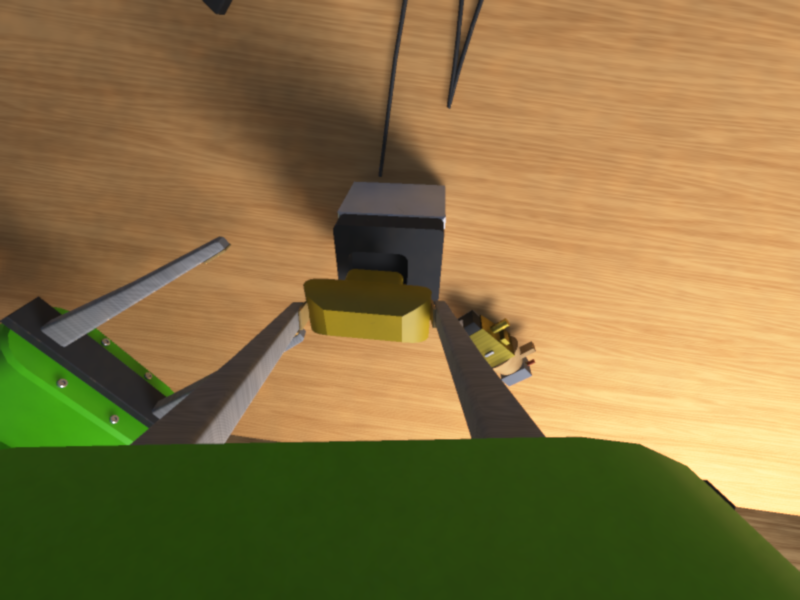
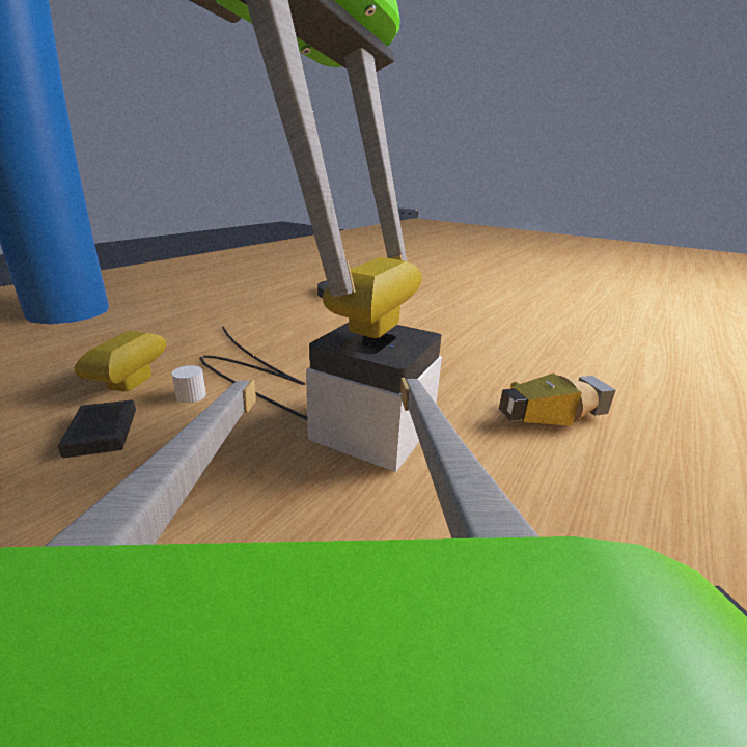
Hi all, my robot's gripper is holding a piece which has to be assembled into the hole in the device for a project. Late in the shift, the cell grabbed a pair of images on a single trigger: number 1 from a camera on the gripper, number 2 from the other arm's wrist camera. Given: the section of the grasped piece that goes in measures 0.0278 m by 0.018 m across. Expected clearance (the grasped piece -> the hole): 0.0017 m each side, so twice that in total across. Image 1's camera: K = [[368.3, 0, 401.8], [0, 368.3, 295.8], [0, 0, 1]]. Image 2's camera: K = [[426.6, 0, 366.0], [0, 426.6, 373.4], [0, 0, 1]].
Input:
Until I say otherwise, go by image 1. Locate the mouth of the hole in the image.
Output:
[378, 270]

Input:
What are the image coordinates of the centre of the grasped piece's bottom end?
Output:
[375, 284]

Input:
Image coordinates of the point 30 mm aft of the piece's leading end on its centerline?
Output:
[364, 323]

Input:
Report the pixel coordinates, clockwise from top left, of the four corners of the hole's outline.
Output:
[347, 251], [408, 254], [407, 288], [350, 285]

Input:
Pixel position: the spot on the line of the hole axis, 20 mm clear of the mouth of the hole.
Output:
[372, 292]

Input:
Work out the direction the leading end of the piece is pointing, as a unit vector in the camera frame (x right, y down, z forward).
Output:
[0.12, -0.61, 0.79]

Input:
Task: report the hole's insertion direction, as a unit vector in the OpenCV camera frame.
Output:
[0.09, -0.59, 0.80]

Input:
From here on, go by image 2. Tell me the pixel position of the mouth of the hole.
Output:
[369, 341]

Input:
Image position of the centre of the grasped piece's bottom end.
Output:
[374, 326]

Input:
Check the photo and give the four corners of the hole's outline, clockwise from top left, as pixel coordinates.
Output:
[336, 346], [365, 328], [399, 336], [373, 355]

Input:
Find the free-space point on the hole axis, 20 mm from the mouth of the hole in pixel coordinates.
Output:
[370, 305]

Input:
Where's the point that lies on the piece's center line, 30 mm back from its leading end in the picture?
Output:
[377, 269]

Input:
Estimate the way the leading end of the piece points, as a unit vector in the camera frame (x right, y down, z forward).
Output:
[-0.04, 0.88, 0.48]

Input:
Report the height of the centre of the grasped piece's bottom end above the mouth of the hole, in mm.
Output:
8.9 mm

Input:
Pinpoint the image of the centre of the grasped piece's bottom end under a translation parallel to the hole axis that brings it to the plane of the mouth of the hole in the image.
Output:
[373, 342]

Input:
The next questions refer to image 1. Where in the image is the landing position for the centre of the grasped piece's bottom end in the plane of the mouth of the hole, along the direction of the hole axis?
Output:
[378, 274]

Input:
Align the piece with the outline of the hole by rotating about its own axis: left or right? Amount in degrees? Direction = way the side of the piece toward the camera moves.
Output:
0°

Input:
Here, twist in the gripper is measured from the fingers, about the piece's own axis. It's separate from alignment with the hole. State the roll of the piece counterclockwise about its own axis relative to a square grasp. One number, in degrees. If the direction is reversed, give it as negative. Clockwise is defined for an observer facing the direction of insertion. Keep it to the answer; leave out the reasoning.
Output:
0

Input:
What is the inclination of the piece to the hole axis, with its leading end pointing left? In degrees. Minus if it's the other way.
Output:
-1

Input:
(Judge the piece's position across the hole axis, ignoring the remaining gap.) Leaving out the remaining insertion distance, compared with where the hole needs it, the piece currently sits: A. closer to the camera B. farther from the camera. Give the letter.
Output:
B

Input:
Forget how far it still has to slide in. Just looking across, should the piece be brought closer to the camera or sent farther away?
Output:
closer

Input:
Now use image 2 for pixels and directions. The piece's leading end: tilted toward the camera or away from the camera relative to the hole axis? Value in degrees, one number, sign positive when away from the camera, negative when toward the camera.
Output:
2

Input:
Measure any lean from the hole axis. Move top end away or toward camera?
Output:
away
